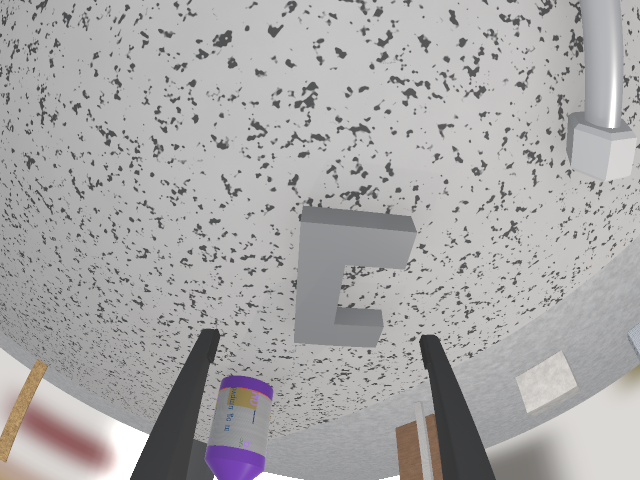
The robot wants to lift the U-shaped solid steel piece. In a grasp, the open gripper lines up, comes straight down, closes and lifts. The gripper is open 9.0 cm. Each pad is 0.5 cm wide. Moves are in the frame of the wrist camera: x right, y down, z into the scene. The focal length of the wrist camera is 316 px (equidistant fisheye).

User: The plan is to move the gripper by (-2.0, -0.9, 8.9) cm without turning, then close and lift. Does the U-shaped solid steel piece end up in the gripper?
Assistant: Yes

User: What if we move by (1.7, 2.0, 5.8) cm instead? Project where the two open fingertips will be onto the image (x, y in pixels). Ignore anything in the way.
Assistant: (275, 336) and (415, 338)

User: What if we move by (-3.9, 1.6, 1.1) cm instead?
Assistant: (160, 350) and (332, 365)
